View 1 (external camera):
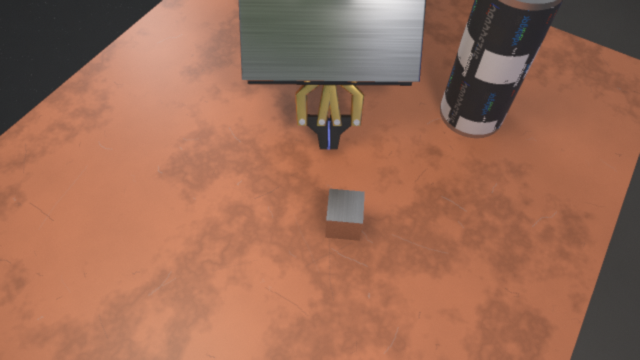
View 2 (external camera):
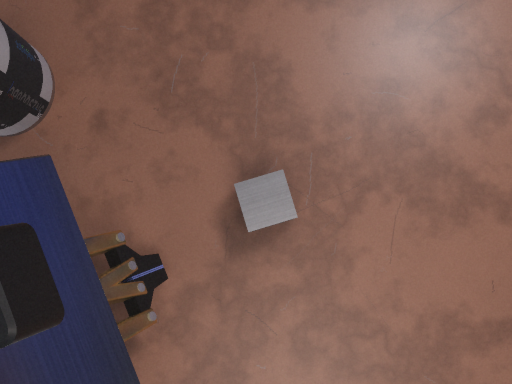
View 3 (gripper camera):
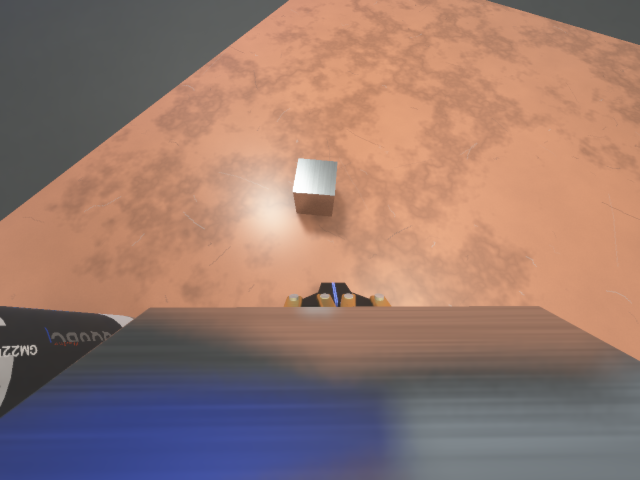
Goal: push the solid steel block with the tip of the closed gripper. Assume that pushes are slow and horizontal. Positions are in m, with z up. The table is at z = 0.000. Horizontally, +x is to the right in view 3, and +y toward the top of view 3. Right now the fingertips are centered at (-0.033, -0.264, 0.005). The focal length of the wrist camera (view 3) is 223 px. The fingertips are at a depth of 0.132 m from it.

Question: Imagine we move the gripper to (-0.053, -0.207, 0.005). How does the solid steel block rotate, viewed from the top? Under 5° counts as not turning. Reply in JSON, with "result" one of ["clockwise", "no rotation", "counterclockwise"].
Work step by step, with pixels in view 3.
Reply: The push goes from (333, 289) to (301, 204).
In view 3, it goes mostly up.
The center of mass is at (315, 188). Projected to the push's height, it's at (315, 195).
The push's line passes left of the center of mass.
Pushing up, left of the center of mass, turns it clockwise.
Answer: {"result": "clockwise"}
